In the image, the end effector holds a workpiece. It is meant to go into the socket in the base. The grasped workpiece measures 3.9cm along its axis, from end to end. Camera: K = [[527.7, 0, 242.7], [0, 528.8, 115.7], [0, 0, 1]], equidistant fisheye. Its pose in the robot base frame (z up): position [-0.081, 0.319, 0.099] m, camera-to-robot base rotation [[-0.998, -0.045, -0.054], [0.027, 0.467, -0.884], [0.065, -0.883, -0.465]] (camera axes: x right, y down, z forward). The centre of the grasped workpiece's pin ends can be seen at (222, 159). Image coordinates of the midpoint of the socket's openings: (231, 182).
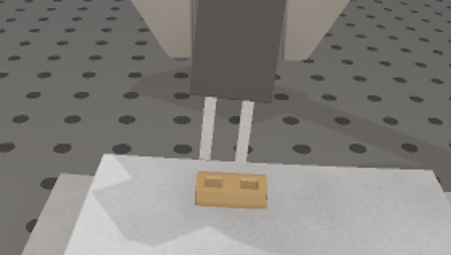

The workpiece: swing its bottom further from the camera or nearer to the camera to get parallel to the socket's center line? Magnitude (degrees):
9° further
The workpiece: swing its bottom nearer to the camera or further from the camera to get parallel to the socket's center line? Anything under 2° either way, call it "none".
Further
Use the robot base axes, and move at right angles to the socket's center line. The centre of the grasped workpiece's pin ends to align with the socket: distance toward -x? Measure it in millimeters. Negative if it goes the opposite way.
2.3
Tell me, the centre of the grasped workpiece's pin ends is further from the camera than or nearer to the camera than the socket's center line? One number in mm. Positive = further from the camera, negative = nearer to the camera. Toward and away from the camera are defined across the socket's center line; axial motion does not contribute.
1.9
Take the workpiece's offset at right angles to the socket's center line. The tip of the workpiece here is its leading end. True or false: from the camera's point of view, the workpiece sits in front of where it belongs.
False
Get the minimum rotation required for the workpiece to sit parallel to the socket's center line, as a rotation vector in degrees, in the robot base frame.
[-8, 3, 0]
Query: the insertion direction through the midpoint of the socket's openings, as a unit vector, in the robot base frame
[0.00, 0.00, -1.00]
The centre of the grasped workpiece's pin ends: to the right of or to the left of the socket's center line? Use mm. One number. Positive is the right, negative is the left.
-2.3
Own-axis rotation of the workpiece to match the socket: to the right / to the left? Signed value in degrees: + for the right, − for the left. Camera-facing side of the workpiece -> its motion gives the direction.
0
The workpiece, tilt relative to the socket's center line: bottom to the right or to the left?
Left
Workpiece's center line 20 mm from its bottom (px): (232, 72)
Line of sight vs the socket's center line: 55°
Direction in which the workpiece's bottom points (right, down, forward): [-0.12, 0.94, 0.33]
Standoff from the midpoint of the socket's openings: 4.9 mm
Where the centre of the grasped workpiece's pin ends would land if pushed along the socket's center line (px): (221, 177)
